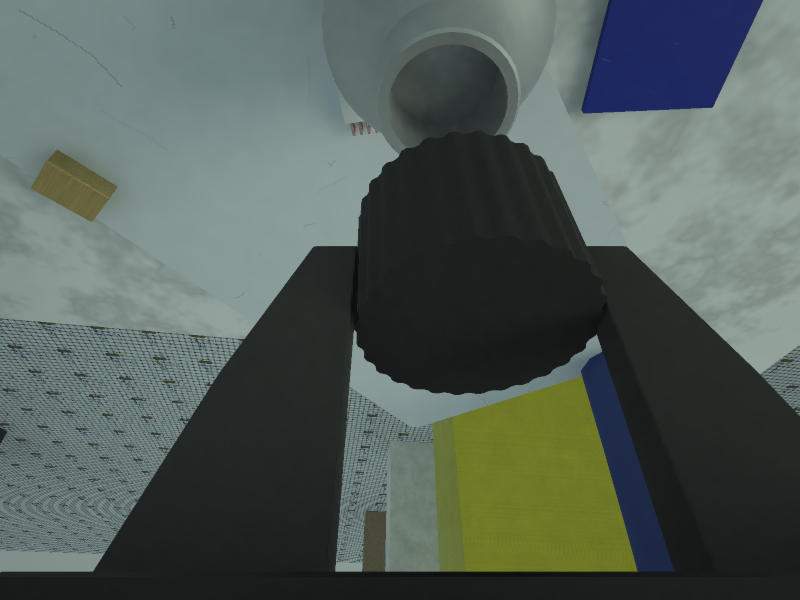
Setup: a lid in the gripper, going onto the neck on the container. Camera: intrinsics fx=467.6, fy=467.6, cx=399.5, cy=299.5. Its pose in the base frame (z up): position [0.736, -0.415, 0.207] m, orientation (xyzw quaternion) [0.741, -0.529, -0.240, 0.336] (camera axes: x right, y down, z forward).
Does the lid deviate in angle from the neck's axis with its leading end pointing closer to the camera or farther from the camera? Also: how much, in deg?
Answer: 0 deg
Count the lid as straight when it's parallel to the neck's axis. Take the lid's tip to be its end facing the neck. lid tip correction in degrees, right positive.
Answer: 2
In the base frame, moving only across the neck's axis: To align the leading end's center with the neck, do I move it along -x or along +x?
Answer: +x
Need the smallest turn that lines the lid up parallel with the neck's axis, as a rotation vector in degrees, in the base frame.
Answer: [-2, -1, 0]
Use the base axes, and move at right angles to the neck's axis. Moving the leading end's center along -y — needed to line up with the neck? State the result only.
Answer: no
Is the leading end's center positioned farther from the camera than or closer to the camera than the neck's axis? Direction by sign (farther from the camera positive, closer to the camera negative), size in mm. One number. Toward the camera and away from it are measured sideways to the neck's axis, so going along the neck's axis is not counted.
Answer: 6
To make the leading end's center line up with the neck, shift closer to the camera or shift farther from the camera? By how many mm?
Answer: 6 mm closer
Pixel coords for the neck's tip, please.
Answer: (447, 107)
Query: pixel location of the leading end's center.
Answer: (458, 223)
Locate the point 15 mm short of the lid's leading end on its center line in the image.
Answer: (469, 282)
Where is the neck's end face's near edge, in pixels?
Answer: (437, 33)
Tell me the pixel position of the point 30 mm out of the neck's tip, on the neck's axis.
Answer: (458, 189)
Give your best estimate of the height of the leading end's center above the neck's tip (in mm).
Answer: 32
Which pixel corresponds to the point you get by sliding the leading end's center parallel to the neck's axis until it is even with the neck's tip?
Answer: (446, 132)
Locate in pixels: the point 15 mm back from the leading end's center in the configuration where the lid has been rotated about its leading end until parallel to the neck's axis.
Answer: (466, 283)
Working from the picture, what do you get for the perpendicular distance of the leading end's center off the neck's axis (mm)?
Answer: 6
